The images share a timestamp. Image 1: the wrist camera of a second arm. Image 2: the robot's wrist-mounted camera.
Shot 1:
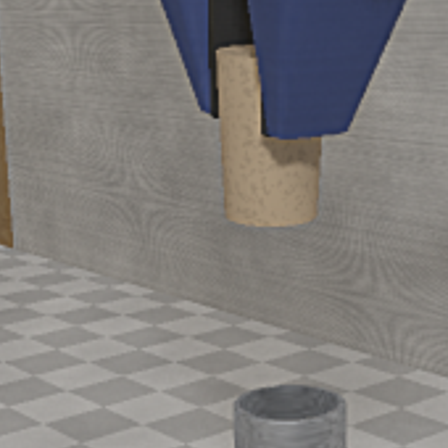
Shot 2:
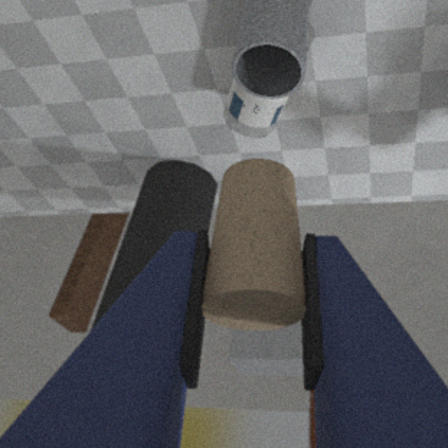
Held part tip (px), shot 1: (270, 214)
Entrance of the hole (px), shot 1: (289, 402)
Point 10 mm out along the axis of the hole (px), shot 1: (287, 361)
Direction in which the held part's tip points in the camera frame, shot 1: [0.01, 0.96, 0.27]
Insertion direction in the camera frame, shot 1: [0.04, 0.98, 0.20]
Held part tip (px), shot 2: (258, 181)
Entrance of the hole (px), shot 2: (268, 72)
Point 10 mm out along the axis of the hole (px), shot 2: (266, 90)
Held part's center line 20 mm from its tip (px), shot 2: (256, 244)
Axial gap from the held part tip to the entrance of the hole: 45.5 mm
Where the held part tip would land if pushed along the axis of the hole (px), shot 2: (271, 80)
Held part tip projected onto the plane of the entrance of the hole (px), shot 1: (277, 406)

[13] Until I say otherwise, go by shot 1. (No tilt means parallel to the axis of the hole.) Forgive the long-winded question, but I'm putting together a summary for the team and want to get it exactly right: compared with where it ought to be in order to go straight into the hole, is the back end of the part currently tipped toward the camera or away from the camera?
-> Toward

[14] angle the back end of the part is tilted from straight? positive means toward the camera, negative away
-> +4°

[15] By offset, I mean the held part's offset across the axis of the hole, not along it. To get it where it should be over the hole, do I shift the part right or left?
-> right

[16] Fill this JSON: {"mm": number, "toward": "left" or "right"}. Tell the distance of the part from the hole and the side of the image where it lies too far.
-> {"mm": 2.9, "toward": "left"}

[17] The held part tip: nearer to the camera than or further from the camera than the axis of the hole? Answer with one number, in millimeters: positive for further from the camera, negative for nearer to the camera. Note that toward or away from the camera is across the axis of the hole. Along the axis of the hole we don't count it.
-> -2.7

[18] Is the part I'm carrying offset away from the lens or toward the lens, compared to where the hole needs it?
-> It's offset toward the lens.

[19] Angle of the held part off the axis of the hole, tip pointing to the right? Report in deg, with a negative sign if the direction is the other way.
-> -2
